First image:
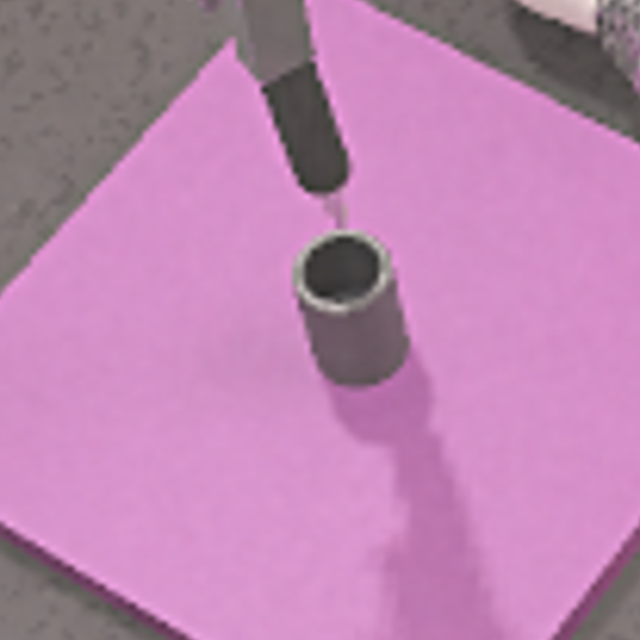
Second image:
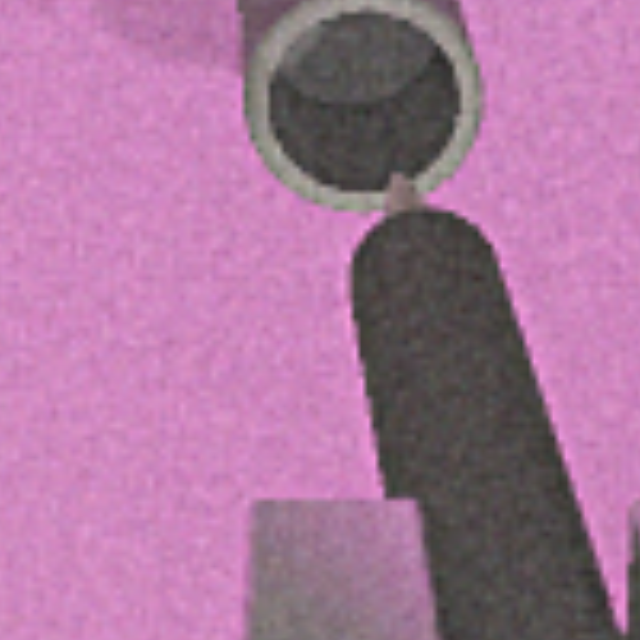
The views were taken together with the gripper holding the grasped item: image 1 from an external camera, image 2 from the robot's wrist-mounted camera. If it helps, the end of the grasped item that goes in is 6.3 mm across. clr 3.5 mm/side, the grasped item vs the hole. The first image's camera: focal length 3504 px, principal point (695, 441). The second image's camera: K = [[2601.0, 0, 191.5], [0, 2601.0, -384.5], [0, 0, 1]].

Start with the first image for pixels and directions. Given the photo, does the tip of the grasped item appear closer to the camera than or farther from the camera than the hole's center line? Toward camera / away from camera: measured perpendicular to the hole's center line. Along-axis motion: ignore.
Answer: farther

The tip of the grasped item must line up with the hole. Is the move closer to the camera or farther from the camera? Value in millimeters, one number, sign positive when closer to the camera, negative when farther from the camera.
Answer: 2.8

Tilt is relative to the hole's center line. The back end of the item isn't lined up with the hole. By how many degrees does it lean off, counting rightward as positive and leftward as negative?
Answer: -3°

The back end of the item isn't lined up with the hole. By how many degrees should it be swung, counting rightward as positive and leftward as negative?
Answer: +3°
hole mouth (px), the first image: (341, 269)
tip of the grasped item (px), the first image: (344, 229)
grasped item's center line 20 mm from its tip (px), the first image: (319, 160)
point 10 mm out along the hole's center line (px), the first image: (332, 234)
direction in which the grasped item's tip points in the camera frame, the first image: [0.11, 0.49, 0.86]
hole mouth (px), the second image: (363, 102)
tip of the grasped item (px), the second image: (398, 181)
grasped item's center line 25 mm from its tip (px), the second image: (438, 336)
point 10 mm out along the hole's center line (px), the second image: (373, 161)
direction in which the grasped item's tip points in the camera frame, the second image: [-0.01, -0.13, 0.99]
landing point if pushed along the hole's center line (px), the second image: (391, 141)
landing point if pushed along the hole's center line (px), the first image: (350, 253)

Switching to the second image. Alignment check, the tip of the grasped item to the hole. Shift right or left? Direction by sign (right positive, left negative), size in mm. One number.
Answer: -1.4

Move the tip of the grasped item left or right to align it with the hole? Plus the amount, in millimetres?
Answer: 1.4 mm left
